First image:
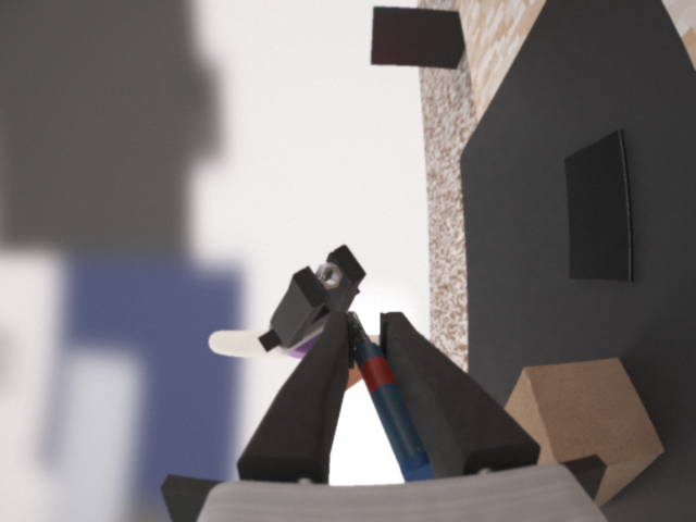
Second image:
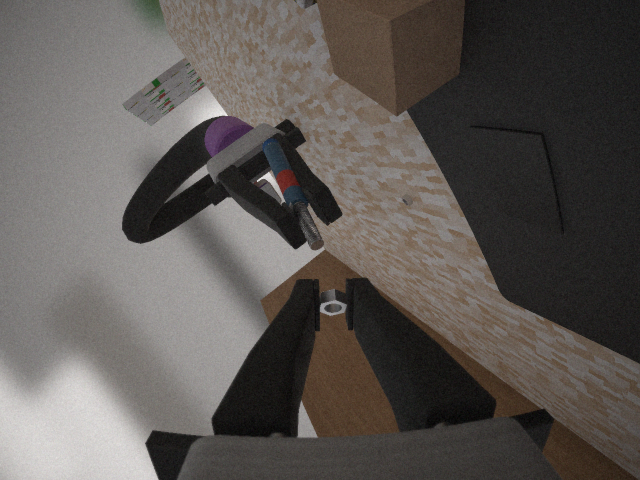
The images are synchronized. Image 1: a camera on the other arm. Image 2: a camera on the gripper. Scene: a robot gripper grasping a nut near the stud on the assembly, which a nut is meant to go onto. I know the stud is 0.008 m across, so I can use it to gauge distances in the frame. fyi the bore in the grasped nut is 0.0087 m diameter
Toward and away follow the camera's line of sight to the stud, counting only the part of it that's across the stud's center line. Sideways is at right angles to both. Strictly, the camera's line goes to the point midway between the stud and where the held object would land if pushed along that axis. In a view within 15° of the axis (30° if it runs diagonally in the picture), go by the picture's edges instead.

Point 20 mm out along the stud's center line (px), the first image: (342, 298)
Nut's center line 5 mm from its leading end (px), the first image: (327, 275)
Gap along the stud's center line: 25.0 mm
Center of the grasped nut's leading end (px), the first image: (331, 277)
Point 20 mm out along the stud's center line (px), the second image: (330, 274)
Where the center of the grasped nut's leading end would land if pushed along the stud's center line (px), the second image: (315, 260)
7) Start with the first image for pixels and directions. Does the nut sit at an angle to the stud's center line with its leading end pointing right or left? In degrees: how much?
Right, 18°
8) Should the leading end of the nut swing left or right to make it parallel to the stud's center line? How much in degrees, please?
Left, 18°
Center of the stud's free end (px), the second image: (317, 245)
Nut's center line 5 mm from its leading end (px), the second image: (332, 305)
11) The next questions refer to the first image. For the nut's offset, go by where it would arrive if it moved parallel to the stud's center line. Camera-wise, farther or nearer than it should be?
Nearer
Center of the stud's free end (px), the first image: (350, 316)
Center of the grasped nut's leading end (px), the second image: (332, 296)
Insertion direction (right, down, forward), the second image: [-0.34, -0.70, 0.63]
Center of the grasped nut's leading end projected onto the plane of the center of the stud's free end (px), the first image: (340, 298)
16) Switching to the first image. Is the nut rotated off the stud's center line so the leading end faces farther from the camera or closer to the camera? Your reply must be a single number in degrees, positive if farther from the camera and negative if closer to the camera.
0
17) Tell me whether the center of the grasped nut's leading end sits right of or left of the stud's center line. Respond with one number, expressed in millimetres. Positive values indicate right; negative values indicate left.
-0.7
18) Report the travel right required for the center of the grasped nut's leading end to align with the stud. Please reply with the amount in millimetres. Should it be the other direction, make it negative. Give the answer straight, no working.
0.7
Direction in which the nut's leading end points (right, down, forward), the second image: [-0.03, -0.74, 0.68]
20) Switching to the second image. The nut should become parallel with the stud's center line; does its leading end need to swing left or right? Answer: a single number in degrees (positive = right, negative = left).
-17
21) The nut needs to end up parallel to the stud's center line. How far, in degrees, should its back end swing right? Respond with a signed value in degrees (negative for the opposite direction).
17
